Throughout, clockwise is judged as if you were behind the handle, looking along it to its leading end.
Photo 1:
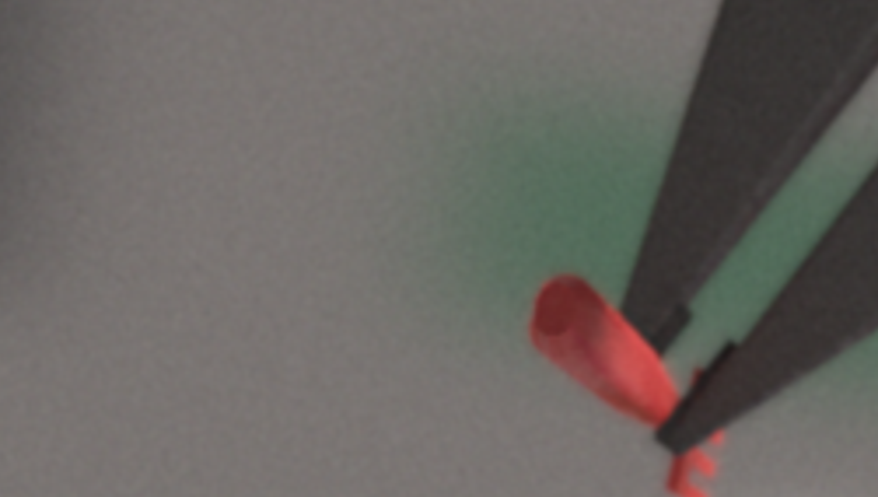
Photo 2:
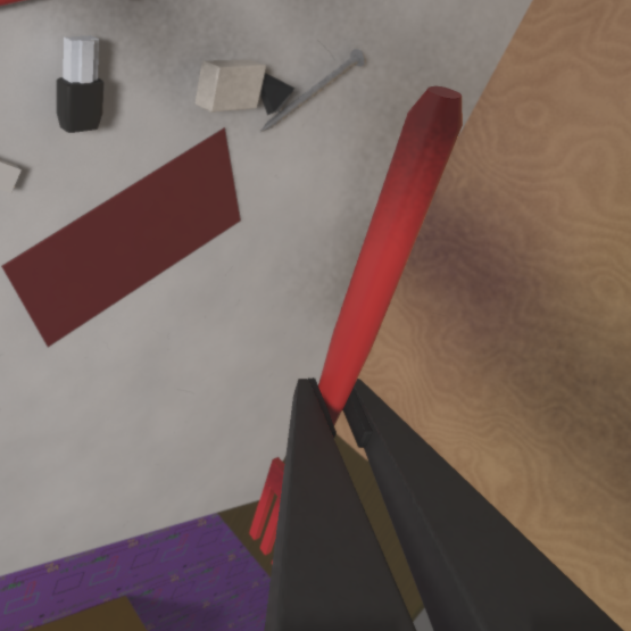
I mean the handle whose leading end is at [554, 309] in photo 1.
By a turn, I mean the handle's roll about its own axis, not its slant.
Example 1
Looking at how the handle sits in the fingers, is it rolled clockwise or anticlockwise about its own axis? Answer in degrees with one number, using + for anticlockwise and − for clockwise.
-25
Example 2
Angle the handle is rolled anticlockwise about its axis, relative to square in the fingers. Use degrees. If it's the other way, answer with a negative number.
-25
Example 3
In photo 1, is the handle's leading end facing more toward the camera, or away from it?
Toward
